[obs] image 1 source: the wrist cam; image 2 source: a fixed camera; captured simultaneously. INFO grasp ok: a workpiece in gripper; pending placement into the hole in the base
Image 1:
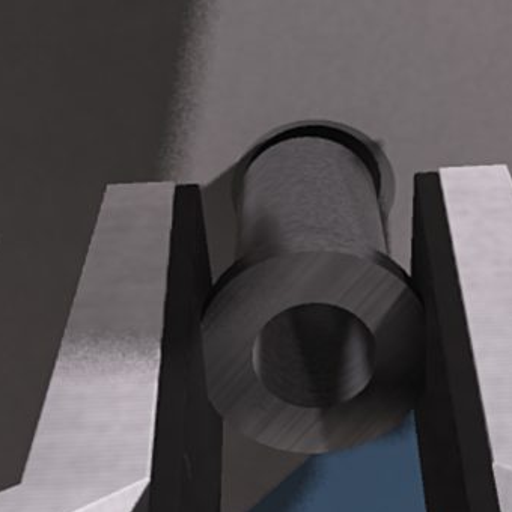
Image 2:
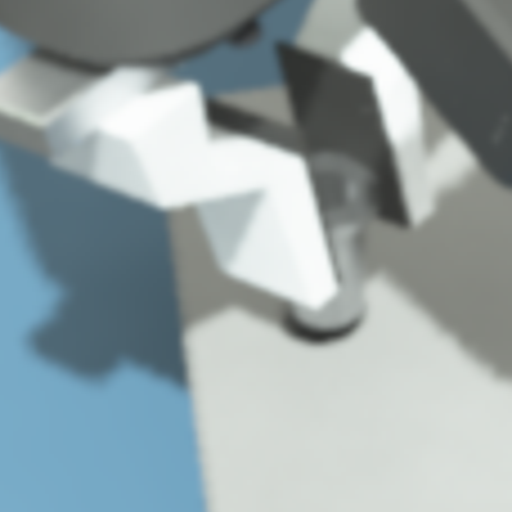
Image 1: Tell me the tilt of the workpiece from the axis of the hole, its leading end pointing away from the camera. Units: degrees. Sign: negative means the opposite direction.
8
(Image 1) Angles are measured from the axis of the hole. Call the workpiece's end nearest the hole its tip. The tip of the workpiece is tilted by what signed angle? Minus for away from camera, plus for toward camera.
-8°
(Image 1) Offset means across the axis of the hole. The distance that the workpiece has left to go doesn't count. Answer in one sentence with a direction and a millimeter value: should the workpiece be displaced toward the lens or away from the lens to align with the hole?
It should be displaced 0.9 mm away from the lens.
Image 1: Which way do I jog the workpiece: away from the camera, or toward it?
away
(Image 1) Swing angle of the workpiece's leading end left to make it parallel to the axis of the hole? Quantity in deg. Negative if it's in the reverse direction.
0
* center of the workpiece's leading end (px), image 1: (307, 201)
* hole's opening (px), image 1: (313, 192)
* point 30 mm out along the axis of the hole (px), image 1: (332, 481)
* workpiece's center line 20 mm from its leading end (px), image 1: (314, 342)
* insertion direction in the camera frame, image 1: [-0.02, -0.57, 0.82]
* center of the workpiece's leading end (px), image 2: (327, 299)
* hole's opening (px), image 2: (321, 313)
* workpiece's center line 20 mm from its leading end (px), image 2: (327, 198)
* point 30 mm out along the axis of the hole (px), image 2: (297, 147)
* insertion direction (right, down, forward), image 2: [0.02, 0.69, 0.73]
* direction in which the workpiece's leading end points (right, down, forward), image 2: [-0.10, 0.62, 0.78]
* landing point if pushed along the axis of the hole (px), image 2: (329, 314)
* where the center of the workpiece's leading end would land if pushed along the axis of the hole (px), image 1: (306, 182)
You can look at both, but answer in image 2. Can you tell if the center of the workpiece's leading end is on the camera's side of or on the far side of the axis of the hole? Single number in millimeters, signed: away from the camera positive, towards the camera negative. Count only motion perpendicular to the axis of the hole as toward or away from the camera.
-0.3
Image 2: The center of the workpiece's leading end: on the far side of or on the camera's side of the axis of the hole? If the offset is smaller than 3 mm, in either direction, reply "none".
none
